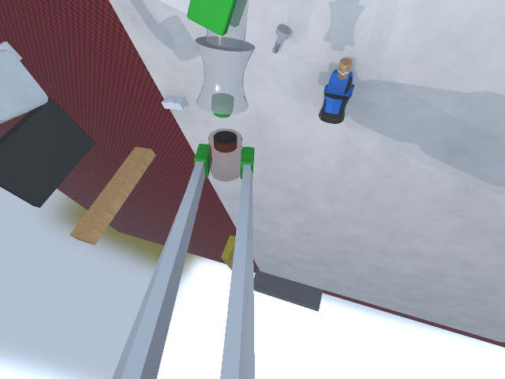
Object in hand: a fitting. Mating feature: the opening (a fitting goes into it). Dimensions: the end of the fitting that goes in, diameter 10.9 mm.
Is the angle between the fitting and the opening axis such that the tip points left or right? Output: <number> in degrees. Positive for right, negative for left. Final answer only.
-4.2

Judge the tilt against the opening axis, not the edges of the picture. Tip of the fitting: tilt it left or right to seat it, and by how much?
Right by 4.2°

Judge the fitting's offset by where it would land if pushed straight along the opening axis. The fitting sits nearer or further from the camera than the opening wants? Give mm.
Further, 6 mm.

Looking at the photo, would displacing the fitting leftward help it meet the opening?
No

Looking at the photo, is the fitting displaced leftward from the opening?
Yes
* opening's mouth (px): (225, 136)
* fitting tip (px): (222, 114)
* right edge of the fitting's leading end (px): (230, 114)
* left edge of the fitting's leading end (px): (213, 113)
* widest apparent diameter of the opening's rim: 24 px
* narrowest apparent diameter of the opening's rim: 13 px
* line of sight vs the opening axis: 58.4°
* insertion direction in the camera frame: [-0.05, 0.73, 0.68]
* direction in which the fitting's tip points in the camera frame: [-0.12, 0.76, 0.64]
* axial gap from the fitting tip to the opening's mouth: 10 mm
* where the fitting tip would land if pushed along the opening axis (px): (222, 131)
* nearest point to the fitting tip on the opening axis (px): (225, 119)
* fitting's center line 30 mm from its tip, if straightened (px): (220, 49)
